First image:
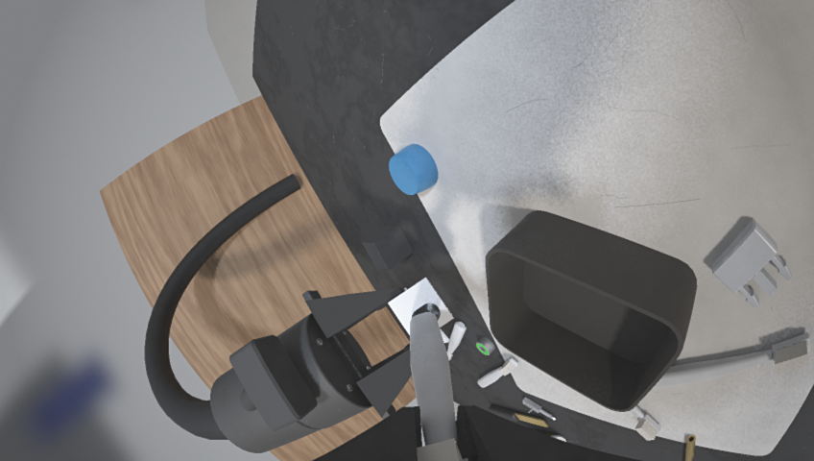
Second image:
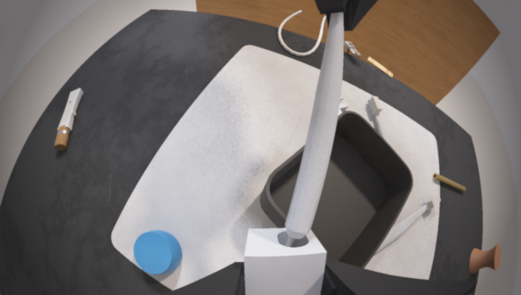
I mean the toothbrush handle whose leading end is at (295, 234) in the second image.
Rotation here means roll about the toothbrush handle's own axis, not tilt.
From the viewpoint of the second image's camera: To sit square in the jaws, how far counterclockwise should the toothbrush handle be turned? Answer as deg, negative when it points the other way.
-19.5
